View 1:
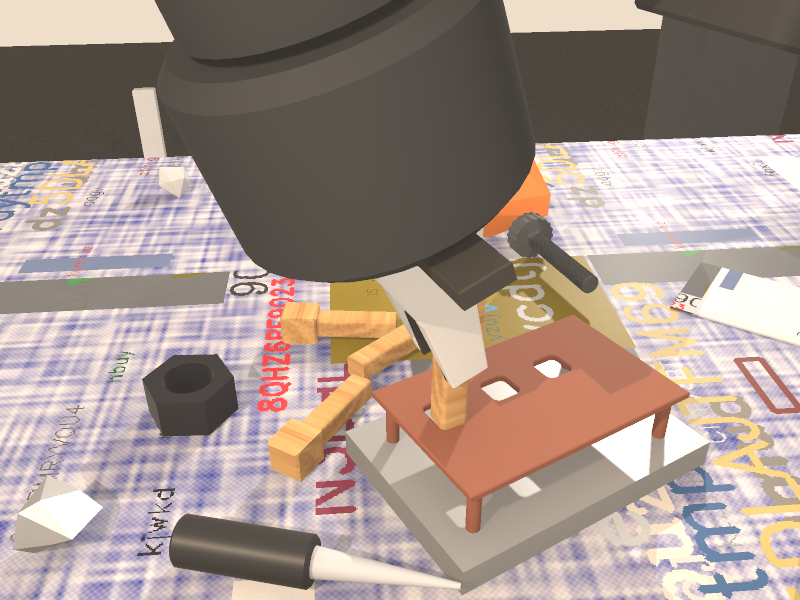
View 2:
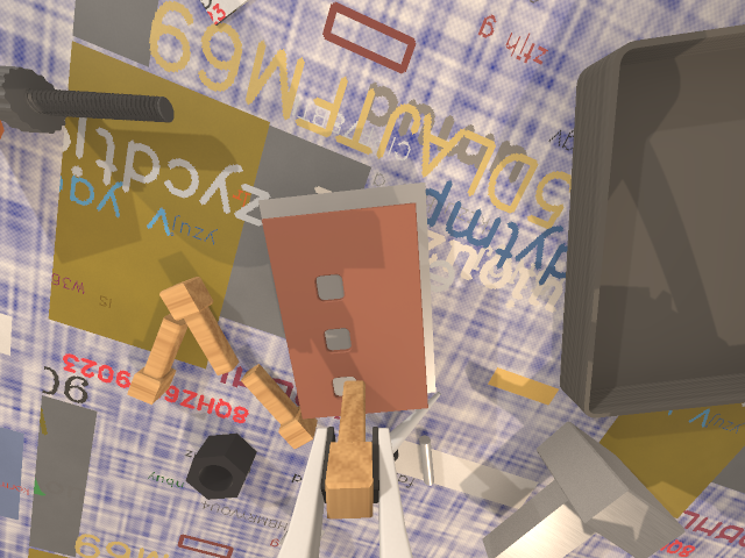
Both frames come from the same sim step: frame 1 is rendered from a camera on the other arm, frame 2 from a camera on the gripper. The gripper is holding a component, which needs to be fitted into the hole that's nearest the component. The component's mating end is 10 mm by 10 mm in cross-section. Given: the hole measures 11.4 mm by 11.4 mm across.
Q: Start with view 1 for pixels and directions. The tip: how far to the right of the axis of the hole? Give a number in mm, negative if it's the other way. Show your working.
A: Tip at (448, 418), hole at (443, 411)
Gap along the axis ≈ 0.3 mm
Pushed straight in, it lands at (448, 419)
Its miss has a component of 5.1 px to the right
Scale that way ≈ 2.87 px/mm
Offset = 5.1 / 2.87 = 1.8 mm
Answer: 1.8
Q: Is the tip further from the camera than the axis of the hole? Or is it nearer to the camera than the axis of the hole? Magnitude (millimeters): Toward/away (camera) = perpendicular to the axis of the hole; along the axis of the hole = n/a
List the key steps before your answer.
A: View 1: tip at (448, 418), hole at (443, 411)
View 2: tip at (354, 389), hole at (344, 388)
Let g be the gap along the axis, d the offset away from view 1's camera, and s the offset to the right in view 1
s ≈ 1.8 mm
In view 1 it looks -2.5 mm out along the axis: 0.77 g + 0.64 d = -2.5
In view 2 it looks 4.6 mm across the axis (right is positive): -0.93 d + 0.36 s = 4.6
Solving: g = 0.3 mm, d = -4.2 mm
Answer: 4.2 mm nearer
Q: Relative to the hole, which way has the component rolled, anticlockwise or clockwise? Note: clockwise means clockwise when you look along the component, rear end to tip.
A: Clockwise
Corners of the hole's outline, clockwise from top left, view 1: (420, 407), (447, 396), (466, 414), (438, 425)
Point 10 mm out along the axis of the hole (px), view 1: (443, 388)
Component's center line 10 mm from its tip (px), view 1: (449, 396)
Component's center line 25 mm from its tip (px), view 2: (352, 430)
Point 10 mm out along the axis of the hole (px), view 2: (342, 402)
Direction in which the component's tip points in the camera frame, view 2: [-0.03, -0.28, 0.96]
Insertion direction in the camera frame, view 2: [0.00, -0.28, 0.96]
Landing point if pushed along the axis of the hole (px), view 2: (354, 389)
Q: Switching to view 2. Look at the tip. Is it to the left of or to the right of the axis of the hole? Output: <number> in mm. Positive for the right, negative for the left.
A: 4.6
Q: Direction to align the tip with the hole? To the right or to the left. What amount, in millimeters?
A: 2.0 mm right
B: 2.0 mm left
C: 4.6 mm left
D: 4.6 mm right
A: C
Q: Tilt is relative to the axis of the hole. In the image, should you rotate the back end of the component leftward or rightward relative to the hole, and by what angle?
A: Leftward, 2°
